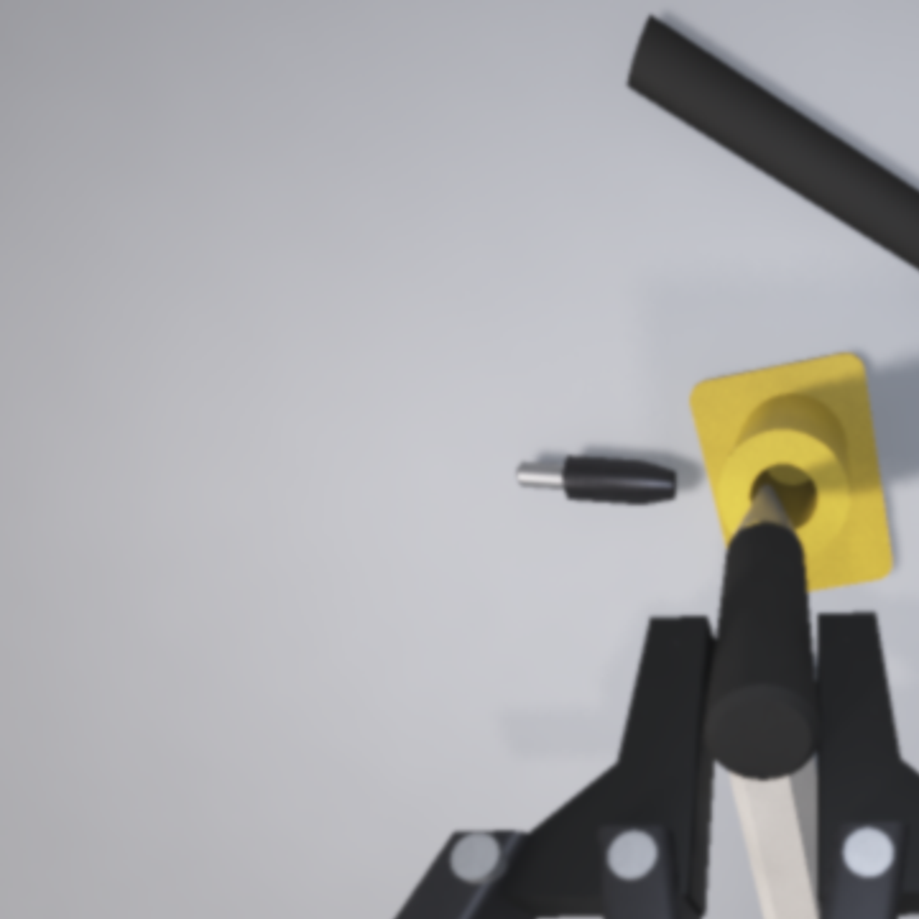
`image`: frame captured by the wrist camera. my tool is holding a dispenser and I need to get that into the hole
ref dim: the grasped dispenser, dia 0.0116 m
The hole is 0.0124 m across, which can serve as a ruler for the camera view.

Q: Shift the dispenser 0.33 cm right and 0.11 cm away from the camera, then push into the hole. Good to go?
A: Not yet. Tilt the dispenser's tail end 4° left, pivoting on its tip. Then make that move, and slide it straight in.
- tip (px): (766, 491)
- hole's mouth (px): (783, 498)
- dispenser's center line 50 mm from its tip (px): (764, 615)
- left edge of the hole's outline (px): (750, 489)
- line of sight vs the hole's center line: 17°
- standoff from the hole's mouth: 0.21 cm
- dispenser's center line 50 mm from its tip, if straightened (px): (737, 603)
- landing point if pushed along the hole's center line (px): (767, 487)
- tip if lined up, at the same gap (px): (783, 501)
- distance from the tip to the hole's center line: 0.34 cm
